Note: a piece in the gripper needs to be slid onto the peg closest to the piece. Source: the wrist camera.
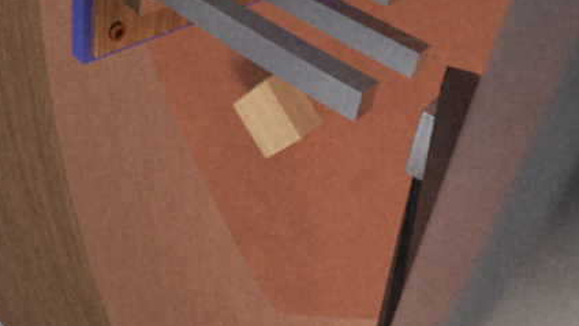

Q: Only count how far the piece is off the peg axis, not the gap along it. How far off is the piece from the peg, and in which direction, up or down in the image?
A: 1.8 mm up
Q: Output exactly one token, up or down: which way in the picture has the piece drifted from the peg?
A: up
